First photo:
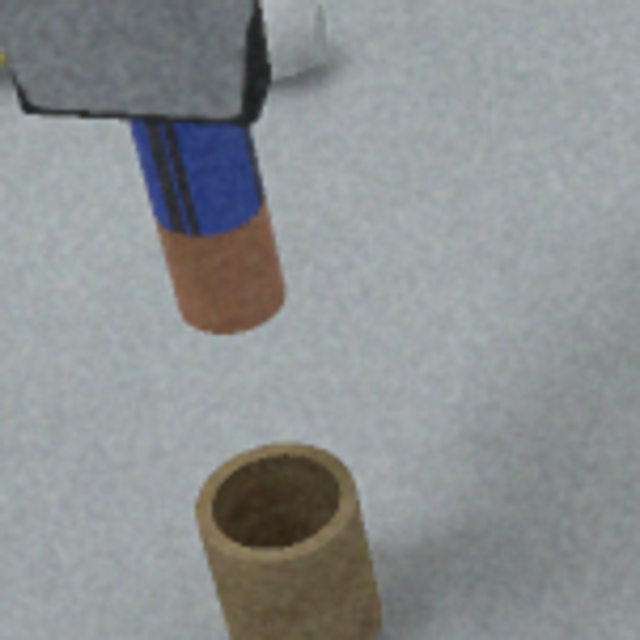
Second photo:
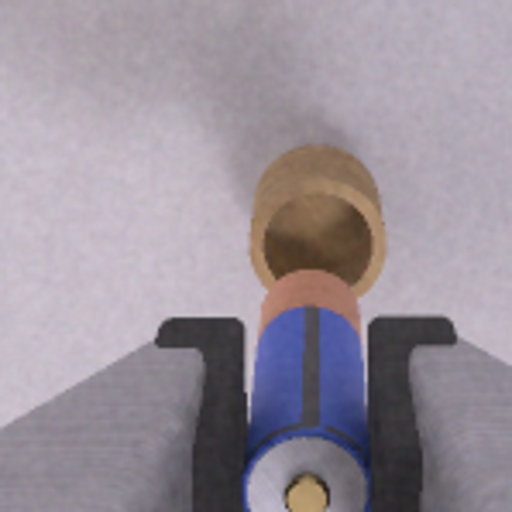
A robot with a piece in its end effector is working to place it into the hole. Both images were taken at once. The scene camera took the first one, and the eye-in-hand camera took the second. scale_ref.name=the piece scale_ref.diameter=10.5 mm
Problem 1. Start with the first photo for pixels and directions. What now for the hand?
It's lined up and straight, so guide it straight in.

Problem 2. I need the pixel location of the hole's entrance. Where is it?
[276, 501]

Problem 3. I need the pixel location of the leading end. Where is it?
[232, 300]

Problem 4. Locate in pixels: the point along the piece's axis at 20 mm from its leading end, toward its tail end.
[192, 135]

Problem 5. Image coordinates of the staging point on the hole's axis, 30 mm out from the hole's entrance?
[222, 287]

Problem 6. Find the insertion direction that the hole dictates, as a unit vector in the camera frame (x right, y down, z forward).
[0.06, 0.65, 0.76]

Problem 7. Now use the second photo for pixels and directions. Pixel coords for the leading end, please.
[310, 315]

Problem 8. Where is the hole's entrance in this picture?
[318, 246]

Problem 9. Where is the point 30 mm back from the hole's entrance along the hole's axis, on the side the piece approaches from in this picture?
[320, 325]

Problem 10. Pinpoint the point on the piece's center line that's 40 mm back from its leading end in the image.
[307, 471]

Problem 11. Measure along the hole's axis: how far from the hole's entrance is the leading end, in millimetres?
27.4 mm

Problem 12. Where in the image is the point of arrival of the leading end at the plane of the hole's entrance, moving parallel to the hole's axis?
[309, 243]

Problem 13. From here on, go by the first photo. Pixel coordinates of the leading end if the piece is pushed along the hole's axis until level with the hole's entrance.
[280, 493]
